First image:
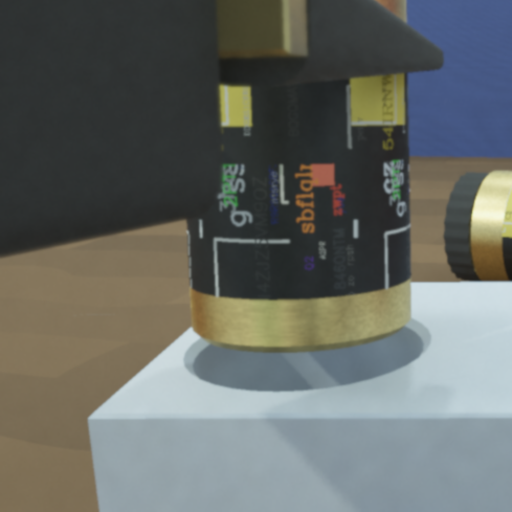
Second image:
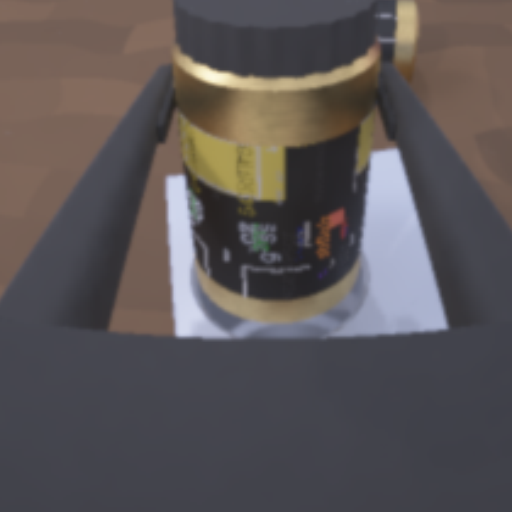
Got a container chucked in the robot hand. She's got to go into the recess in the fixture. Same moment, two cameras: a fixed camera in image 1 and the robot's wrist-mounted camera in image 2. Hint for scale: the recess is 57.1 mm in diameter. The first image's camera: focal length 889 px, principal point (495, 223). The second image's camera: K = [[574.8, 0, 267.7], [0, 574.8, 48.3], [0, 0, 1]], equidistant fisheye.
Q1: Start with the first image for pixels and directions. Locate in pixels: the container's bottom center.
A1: (304, 326)
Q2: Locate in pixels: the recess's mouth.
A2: (310, 343)
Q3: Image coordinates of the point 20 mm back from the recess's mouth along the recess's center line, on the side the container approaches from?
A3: (305, 267)
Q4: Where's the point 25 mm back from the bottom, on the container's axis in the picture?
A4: (301, 228)
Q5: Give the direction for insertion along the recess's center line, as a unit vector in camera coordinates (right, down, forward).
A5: [0.02, 0.98, 0.21]
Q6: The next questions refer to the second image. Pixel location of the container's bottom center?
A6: (277, 264)
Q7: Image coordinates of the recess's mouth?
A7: (280, 271)
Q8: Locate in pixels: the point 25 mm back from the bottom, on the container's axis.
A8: (277, 208)
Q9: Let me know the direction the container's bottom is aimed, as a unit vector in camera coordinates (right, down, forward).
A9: [0.01, 0.91, 0.41]
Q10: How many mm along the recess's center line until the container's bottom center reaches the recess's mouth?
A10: 4.7 mm
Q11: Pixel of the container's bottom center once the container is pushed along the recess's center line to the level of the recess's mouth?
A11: (277, 273)
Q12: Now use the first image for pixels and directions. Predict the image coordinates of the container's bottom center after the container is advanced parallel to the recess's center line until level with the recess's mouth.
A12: (306, 344)
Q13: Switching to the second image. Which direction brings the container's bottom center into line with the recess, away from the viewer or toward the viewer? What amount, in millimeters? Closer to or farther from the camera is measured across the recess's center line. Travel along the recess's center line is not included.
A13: 0.8 mm away
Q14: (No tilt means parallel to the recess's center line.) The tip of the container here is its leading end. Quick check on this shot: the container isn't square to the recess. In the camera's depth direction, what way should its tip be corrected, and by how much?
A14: Away from the camera, 5°
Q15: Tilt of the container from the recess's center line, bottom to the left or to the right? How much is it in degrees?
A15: 0°
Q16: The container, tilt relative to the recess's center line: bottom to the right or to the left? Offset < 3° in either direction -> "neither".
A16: neither
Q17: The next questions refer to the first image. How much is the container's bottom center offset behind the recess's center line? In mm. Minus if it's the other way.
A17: -0.4
